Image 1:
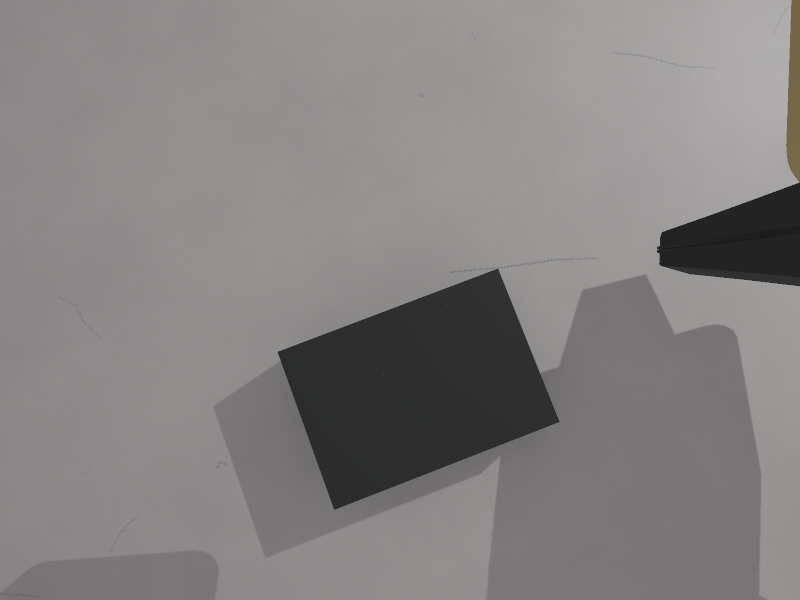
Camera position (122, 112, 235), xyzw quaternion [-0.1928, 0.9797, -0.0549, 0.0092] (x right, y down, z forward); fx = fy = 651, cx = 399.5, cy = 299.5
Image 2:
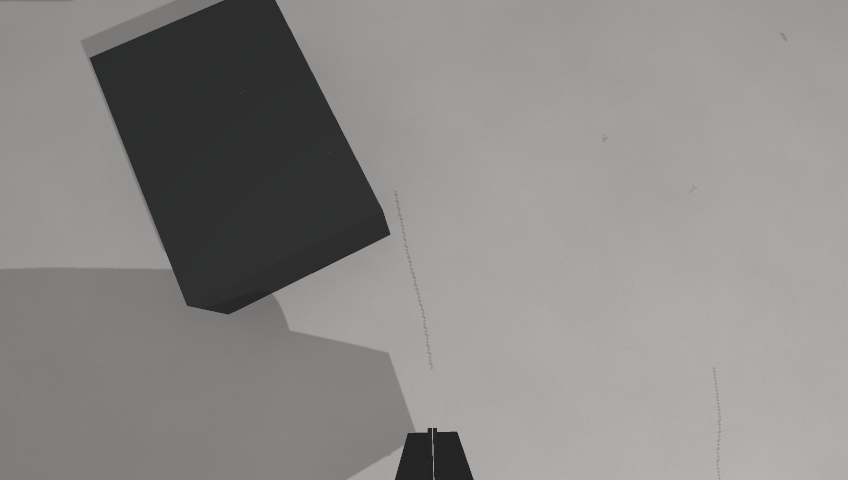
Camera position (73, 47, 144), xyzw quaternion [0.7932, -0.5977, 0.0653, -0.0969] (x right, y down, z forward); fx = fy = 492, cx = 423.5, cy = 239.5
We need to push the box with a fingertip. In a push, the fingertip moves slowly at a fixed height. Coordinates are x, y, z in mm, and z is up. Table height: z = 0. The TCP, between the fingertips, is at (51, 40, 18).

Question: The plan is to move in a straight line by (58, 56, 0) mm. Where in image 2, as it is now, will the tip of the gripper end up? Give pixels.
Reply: (295, 173)

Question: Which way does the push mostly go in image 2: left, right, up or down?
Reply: up

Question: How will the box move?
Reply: It slides, and turns counterclockwise by about 10° (seen from above).
